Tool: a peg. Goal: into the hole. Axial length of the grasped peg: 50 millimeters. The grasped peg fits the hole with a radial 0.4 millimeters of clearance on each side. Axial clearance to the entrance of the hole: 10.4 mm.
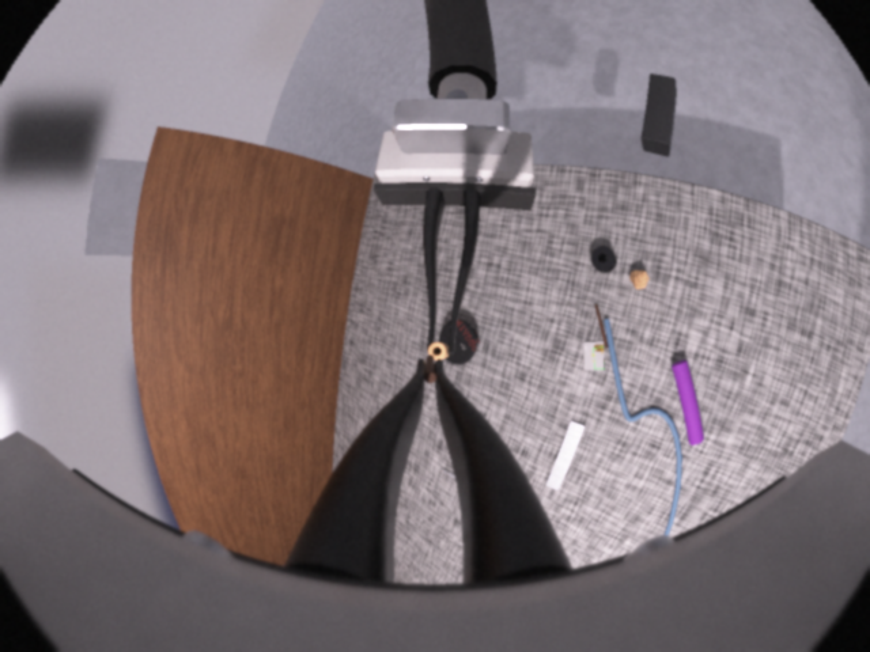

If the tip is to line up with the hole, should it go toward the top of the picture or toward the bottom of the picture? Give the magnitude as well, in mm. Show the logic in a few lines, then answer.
Tip at (430, 358), hole at (437, 350)
Gap along the axis ≈ 10.4 mm
Pushed straight in, it lands at (432, 358)
Its miss has a component of 7.3 px toward the bottom of the picture
Scale that way ≈ 1.82 px/mm
Offset = 7.3 / 1.82 = 4.0 mm
=> 4.0 mm up
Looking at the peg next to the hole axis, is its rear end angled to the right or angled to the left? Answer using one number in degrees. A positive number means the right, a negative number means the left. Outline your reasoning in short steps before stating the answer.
Tip at (430, 358)
30 mm back along its center line: (430, 368)
If it were straight, that would be at (420, 360)
The difference has a component of 9.5 px to the right
At about 2.36 px/mm, that's 9.5 / 2.36 = 4.0 mm
Its rear end leans asin(4.0 / 30) = 8° that way, so its tip points to the left
=> 8
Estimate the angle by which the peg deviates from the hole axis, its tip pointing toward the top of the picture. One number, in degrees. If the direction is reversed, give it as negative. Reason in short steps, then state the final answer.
Tip at (430, 358)
30 mm back along its center line: (430, 368)
If it were straight, that would be at (420, 360)
The difference has a component of 8.2 px toward the bottom of the picture
At about 2.37 px/mm, that's 8.2 / 2.37 = 3.5 mm
Its rear end leans asin(3.5 / 30) = 7° that way, so its tip points toward the top of the picture
=> 7
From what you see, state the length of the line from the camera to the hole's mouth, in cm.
16.9 cm
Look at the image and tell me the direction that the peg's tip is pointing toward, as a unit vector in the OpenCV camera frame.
[-0.01, -0.03, 1.00]
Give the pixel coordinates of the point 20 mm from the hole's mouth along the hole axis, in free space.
(432, 350)
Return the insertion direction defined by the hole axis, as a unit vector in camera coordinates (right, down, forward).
[0.12, 0.08, 0.99]
